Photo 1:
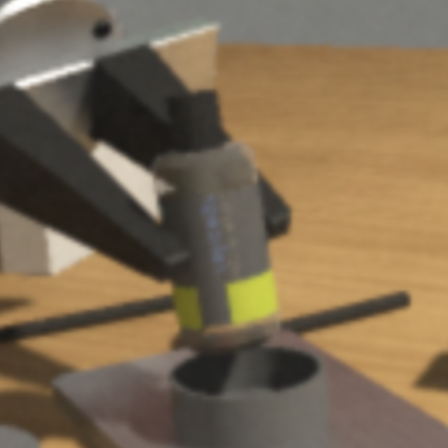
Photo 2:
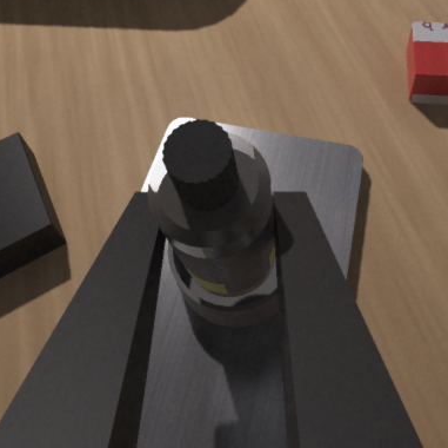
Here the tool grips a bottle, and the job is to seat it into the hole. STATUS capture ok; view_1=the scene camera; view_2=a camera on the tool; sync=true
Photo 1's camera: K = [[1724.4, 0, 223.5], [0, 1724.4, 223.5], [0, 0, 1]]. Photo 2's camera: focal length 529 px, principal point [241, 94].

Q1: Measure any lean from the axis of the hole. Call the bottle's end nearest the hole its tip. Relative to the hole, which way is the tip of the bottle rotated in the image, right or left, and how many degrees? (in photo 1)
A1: Right, 4 degrees
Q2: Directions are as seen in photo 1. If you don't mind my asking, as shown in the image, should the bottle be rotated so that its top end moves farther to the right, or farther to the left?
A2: Its top end should move 4° farther to the right.
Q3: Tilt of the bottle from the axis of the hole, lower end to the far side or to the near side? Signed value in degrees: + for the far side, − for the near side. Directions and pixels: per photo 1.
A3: -6
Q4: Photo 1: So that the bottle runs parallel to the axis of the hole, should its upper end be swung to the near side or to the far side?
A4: near side
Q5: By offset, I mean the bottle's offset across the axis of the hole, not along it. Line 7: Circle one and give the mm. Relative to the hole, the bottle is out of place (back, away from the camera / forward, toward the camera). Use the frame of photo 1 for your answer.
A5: Back, away from the camera, 3.6 mm
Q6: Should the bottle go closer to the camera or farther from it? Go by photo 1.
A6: Closer
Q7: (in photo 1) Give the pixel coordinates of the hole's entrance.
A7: [247, 370]
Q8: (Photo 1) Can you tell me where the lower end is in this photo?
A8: [232, 343]
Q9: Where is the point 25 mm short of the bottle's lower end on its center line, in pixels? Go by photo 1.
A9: [213, 229]
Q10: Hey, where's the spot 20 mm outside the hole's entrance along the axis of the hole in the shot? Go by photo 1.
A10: [239, 281]
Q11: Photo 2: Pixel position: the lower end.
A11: [231, 251]
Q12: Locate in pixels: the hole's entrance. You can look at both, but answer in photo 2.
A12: [233, 242]
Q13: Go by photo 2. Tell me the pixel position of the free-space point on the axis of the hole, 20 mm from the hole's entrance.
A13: [225, 205]
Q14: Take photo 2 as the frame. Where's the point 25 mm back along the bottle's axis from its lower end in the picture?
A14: [219, 215]
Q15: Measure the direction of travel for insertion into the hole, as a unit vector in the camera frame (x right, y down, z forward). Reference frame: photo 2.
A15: [0.08, 0.63, 0.77]
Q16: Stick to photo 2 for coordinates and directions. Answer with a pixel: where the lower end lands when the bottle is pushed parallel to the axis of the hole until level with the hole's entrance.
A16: [233, 260]
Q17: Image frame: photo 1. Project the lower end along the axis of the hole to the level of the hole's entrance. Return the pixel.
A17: [234, 366]
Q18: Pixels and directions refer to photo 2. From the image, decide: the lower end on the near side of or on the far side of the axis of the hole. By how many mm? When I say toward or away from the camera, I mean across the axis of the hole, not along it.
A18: 4.3 mm to the near side
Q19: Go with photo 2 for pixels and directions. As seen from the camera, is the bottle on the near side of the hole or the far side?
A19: near
